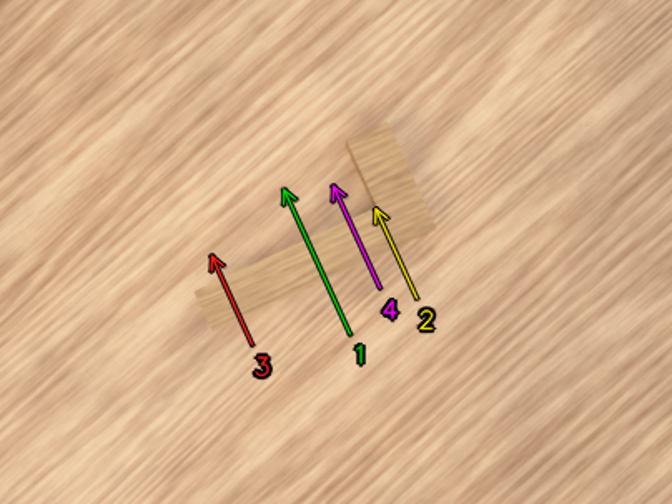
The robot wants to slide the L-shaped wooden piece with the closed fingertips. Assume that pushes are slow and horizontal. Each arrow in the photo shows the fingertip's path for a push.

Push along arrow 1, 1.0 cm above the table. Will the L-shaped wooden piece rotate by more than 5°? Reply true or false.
true

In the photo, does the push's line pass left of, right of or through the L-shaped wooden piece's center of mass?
Left of it

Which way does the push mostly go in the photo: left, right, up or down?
up

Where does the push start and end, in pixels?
From (350, 334) to (284, 190)
